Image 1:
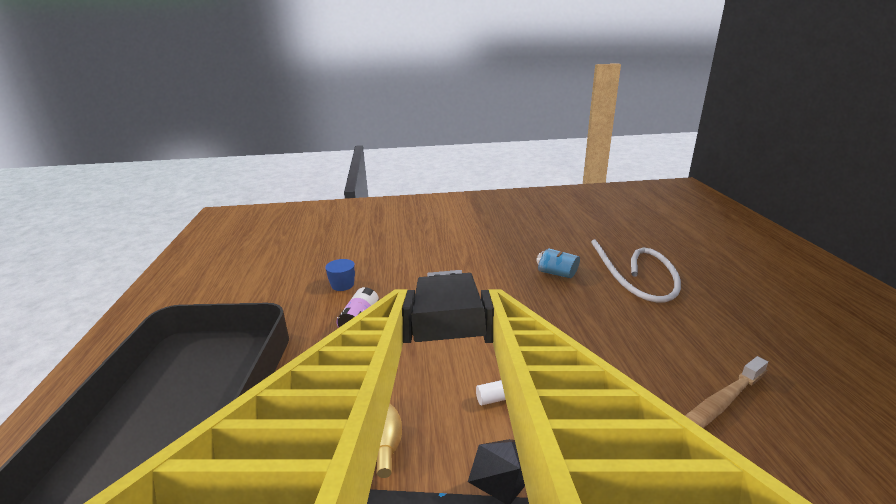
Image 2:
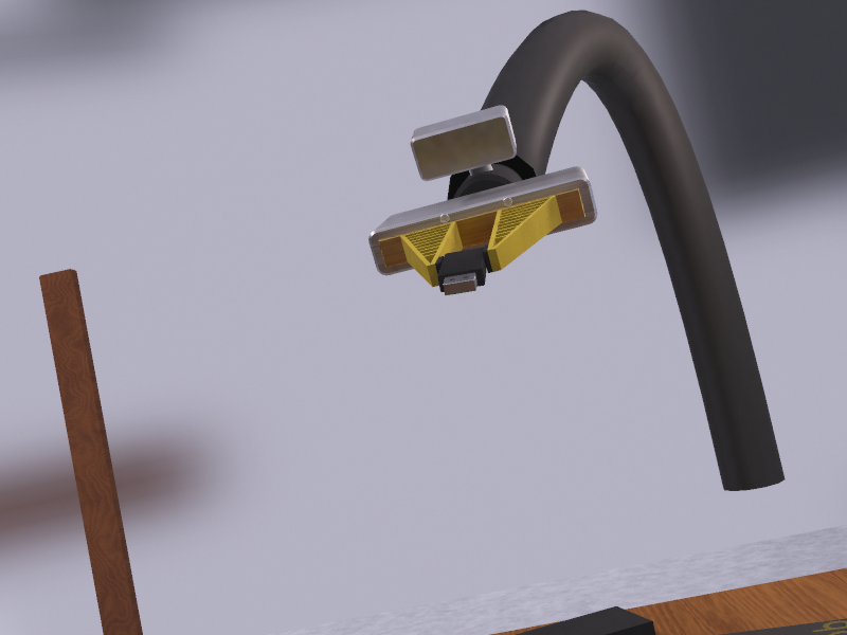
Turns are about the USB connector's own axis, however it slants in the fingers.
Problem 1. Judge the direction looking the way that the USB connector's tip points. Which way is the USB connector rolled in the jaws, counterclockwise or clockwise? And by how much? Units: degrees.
Counterclockwise, 5°
